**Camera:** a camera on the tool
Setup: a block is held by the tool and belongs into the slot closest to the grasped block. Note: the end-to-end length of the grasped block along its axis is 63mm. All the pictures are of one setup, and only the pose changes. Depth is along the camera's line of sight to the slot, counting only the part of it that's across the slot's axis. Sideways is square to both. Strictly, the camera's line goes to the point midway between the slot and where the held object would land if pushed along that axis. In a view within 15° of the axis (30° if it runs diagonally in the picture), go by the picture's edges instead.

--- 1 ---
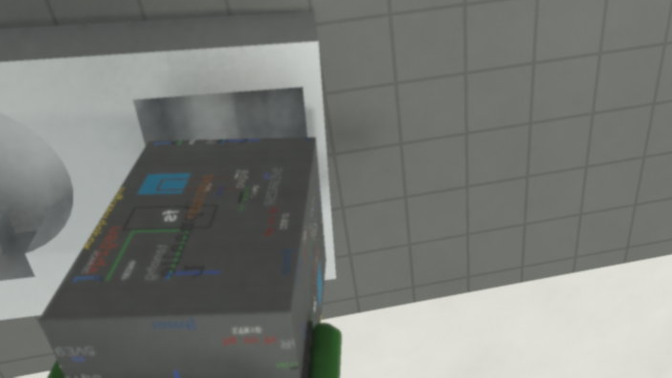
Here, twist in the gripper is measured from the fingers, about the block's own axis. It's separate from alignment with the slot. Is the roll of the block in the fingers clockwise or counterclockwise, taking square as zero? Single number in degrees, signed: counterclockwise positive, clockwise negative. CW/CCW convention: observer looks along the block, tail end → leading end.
0

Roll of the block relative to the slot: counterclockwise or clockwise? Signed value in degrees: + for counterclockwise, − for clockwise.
0

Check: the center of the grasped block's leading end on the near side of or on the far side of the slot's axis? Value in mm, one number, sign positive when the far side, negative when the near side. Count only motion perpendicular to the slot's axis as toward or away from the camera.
5.7

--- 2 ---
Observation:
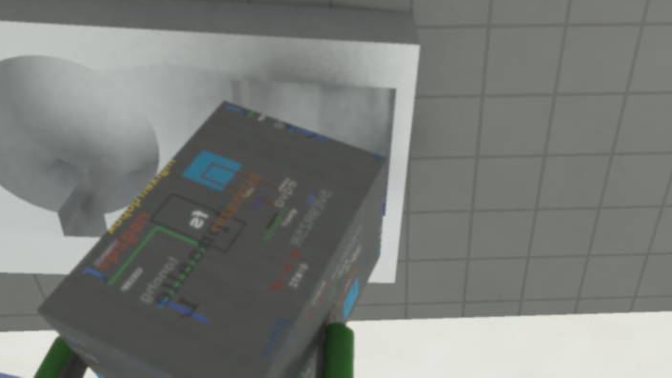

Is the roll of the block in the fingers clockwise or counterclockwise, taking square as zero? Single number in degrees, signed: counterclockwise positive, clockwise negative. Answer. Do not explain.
-3

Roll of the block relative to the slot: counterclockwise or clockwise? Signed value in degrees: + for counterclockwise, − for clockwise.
-2

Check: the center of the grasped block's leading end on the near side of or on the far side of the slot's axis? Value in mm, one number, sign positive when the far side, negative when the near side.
-2.7

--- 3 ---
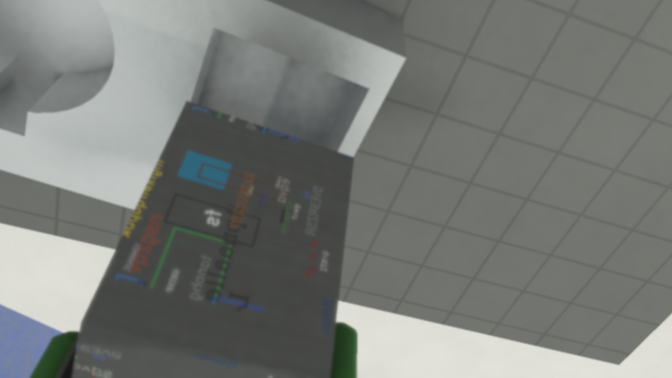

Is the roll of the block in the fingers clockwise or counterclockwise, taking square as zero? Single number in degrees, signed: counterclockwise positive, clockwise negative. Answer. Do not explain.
-24

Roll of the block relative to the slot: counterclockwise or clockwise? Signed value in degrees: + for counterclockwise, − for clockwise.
1

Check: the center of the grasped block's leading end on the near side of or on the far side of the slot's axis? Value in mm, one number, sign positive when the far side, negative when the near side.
7.7
